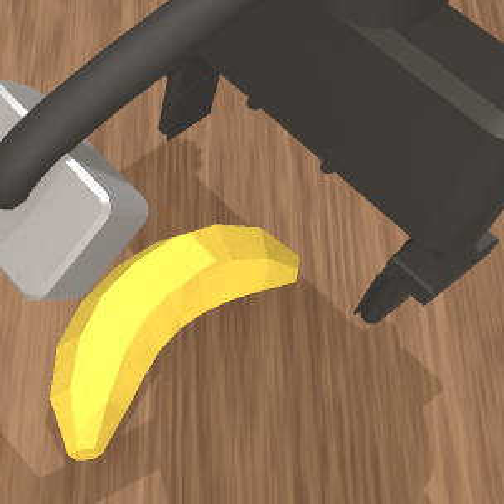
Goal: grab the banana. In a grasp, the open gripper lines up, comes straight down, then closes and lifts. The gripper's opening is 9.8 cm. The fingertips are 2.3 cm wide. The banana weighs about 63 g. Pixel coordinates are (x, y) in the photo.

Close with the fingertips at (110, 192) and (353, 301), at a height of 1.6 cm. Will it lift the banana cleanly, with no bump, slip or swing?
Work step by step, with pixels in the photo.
Way in: clear.
The fingers overlap it by 1.2 cm from their tips.
They meet a corner or a slope.
That's too steep for friction to hold.
Answer: No
